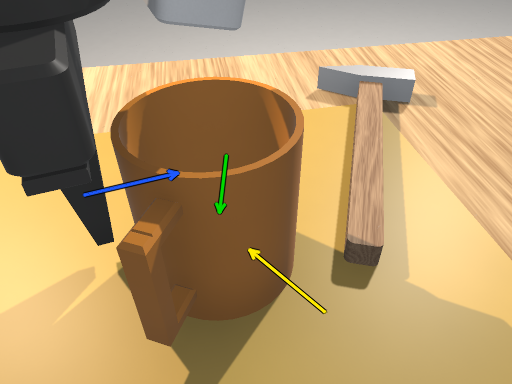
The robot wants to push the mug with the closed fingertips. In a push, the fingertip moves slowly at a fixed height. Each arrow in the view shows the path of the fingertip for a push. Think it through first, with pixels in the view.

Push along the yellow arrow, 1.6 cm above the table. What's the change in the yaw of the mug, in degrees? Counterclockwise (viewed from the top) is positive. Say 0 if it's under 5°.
Center of mass: (212, 215)
Path: (324, 311) to (250, 250)
Looking along the push, its line passes 1.2 cm right of the center of mass.
Pushing on the right turns it counterclockwise.
Answer: 22
